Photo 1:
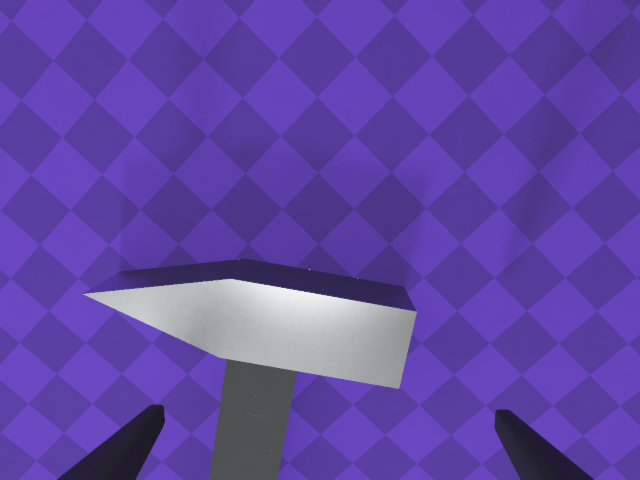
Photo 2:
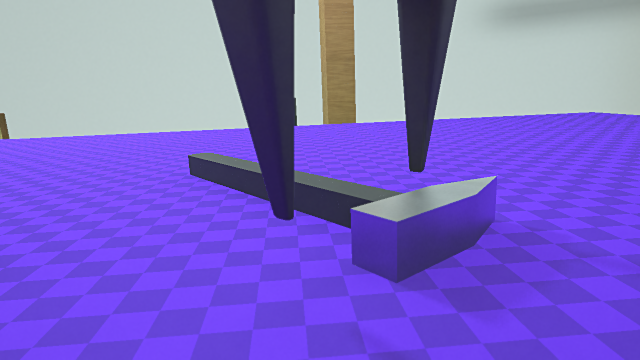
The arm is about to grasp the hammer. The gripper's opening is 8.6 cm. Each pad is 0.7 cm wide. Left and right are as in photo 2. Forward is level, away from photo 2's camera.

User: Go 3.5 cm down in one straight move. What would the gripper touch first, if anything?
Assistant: The table
